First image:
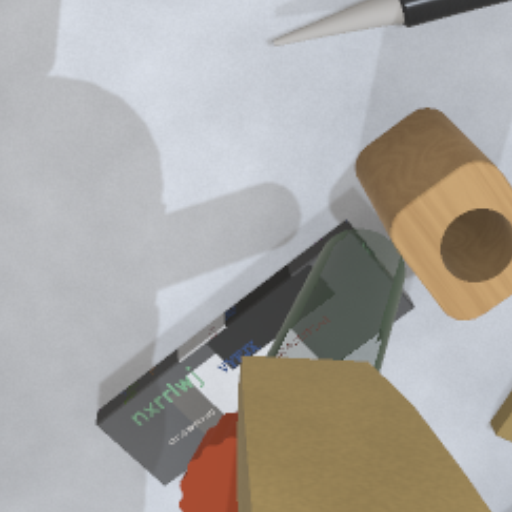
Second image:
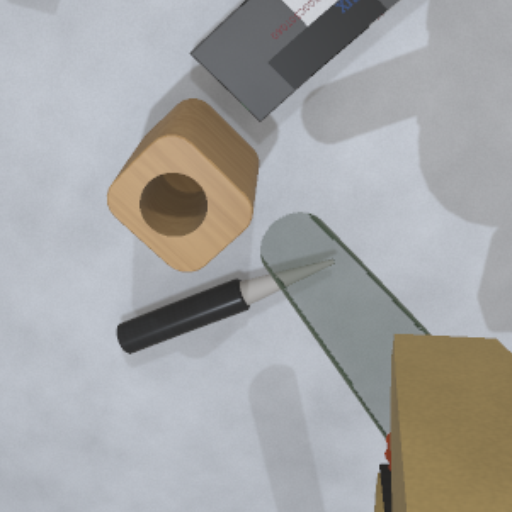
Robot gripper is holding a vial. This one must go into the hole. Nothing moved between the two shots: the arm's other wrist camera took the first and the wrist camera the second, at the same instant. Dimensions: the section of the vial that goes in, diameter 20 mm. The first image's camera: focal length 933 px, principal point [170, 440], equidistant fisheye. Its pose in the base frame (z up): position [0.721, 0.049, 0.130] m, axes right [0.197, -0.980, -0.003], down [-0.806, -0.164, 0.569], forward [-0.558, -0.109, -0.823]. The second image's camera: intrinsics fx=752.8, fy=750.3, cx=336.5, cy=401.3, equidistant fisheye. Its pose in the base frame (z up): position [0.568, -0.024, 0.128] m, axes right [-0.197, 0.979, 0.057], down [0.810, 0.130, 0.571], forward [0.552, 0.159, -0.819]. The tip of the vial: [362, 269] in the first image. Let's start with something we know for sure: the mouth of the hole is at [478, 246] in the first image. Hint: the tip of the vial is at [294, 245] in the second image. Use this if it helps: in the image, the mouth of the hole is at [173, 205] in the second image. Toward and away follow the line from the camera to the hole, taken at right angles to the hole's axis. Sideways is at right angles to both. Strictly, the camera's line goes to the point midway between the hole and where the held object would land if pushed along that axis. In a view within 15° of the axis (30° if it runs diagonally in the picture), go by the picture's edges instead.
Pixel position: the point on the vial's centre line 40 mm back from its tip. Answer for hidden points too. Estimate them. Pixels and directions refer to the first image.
[332, 344]

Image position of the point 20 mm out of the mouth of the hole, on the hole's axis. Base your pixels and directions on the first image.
[502, 278]

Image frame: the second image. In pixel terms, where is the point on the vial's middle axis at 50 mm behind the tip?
[369, 335]

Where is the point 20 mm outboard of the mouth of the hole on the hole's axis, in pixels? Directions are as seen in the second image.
[163, 229]

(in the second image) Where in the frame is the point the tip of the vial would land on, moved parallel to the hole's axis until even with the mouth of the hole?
[293, 212]

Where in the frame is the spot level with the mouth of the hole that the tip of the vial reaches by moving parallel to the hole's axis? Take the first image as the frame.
[343, 226]

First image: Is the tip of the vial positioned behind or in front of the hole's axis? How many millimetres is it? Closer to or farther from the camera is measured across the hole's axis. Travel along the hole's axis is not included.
in front, 23.9 mm

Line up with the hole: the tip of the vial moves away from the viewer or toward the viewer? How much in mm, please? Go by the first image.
away, 23.9 mm

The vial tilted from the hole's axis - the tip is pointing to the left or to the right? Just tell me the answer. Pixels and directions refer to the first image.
right

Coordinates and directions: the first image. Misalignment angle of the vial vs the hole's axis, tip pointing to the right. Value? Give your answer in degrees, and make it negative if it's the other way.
14

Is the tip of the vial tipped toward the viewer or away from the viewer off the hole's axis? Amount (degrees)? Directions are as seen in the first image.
away, 12°

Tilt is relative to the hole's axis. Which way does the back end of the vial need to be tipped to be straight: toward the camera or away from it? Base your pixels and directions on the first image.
The back end needs to be tipped away from the camera.
